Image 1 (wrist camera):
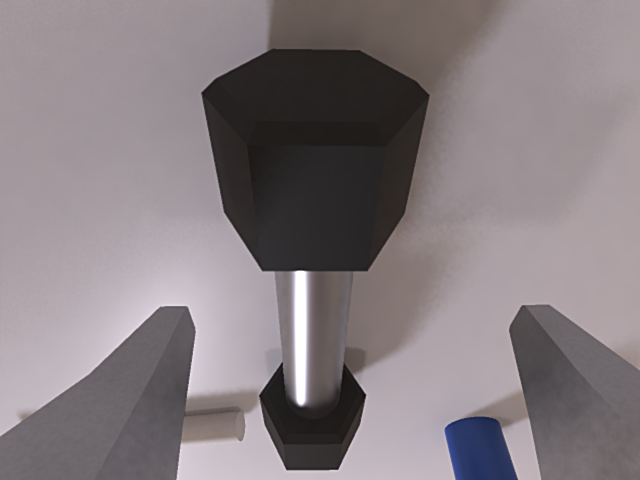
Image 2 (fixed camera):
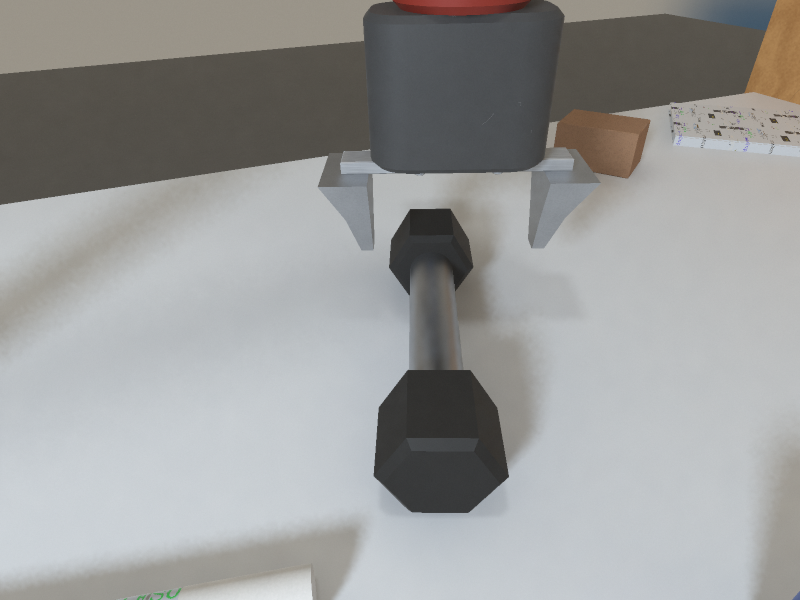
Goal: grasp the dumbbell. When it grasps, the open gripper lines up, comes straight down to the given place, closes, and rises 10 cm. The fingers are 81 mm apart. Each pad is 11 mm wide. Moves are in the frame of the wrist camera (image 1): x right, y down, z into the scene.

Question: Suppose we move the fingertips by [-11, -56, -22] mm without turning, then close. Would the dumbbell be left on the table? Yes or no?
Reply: Yes
